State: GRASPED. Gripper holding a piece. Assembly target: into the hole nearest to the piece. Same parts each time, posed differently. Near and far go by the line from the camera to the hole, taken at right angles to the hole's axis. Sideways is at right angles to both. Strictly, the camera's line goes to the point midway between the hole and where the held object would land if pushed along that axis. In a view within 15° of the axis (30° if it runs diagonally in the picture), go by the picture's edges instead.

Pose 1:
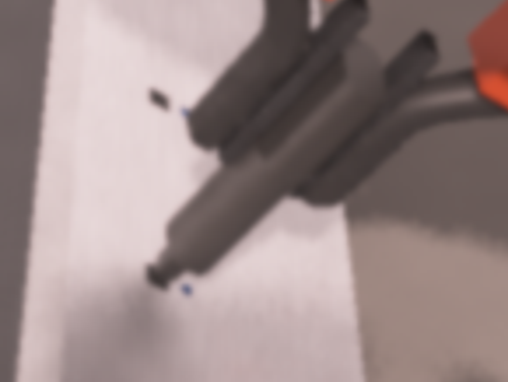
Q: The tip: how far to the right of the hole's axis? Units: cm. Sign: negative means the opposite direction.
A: 0.0

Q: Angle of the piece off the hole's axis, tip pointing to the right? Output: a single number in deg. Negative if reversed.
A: 0.0

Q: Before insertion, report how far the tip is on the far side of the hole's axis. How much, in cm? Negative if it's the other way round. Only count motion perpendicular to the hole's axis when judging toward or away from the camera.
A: 0.0

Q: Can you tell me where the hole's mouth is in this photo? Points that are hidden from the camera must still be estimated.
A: (157, 277)

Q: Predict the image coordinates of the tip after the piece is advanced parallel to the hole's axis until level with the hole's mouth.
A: (157, 277)

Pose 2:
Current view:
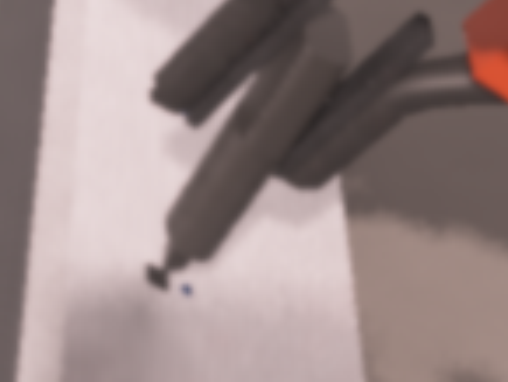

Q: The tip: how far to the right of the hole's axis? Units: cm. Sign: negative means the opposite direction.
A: 0.0

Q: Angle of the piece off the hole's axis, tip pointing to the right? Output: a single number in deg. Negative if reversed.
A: 8.0

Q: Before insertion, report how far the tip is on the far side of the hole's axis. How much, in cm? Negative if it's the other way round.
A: 0.0

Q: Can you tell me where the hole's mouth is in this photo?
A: (157, 277)

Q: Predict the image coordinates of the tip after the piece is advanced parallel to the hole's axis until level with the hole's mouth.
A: (157, 277)

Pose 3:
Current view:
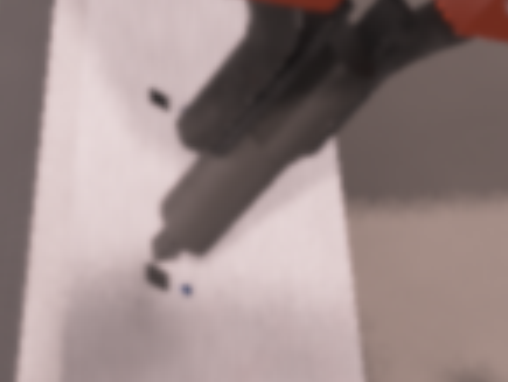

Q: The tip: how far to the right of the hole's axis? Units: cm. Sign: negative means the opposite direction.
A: -0.2

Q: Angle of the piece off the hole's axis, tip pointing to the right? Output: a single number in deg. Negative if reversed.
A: 2.1

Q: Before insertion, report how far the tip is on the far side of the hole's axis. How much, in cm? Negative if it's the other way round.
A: 0.3

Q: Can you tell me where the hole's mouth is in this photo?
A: (157, 277)

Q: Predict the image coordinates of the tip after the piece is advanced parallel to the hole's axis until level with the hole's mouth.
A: (156, 257)

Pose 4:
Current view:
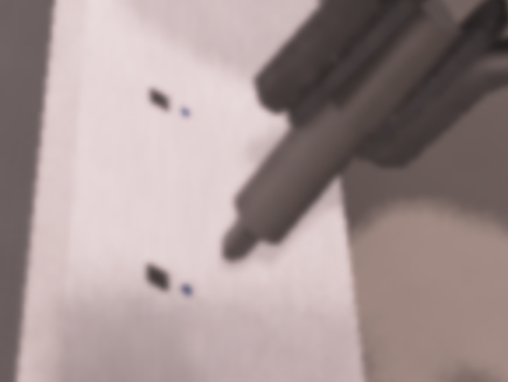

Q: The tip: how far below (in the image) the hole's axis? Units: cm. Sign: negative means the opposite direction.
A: 0.5

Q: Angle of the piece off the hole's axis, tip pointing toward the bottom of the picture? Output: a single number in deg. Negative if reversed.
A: 5.3

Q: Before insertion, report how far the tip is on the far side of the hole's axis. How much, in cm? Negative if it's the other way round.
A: 0.3

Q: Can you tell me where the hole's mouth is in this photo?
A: (157, 277)

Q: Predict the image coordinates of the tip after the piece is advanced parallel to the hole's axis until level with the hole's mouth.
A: (189, 292)

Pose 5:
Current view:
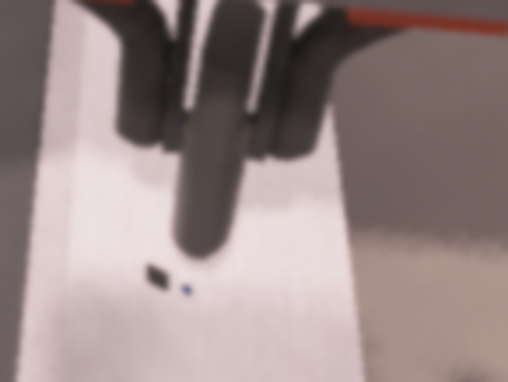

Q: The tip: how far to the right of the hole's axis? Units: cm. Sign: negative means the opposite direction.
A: 0.2

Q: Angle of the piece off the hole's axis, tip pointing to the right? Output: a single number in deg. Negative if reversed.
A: 19.2

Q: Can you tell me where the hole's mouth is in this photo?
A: (157, 277)

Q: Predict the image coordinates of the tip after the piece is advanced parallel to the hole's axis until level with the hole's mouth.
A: (168, 283)

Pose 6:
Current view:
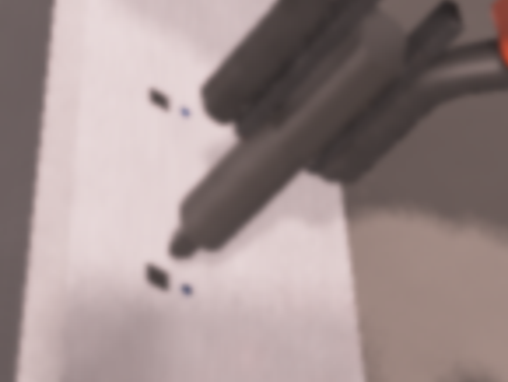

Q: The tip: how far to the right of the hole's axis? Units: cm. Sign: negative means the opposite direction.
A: -0.1

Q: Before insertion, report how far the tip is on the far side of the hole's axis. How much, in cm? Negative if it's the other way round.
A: -0.1

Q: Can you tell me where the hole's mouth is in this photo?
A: (157, 277)

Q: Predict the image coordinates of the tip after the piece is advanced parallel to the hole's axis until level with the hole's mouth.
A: (150, 276)

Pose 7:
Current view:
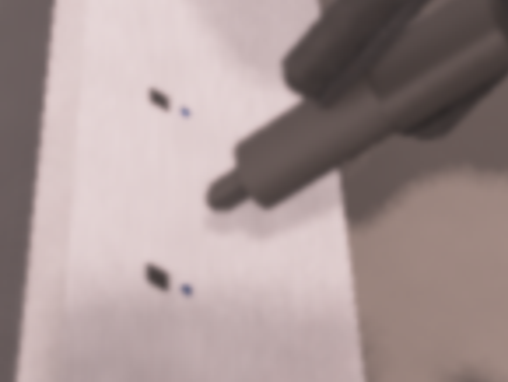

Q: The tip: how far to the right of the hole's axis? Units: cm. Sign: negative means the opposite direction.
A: -0.2

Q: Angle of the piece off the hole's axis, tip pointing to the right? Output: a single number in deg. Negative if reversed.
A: -12.3

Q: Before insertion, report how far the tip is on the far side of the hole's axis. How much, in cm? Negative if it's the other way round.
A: -0.1

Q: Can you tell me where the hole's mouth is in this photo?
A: (157, 277)

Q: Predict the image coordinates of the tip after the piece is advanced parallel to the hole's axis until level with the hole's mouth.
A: (143, 271)

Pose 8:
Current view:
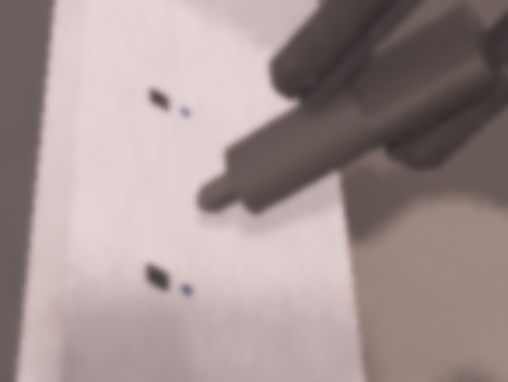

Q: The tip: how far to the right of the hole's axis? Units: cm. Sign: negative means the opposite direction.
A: -0.3

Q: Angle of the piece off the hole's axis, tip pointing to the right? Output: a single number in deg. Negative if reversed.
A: -14.3

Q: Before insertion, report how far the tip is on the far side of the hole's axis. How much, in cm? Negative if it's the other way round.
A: 0.5

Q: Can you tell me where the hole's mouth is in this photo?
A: (157, 277)

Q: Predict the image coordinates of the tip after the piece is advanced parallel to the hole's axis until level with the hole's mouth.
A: (157, 249)
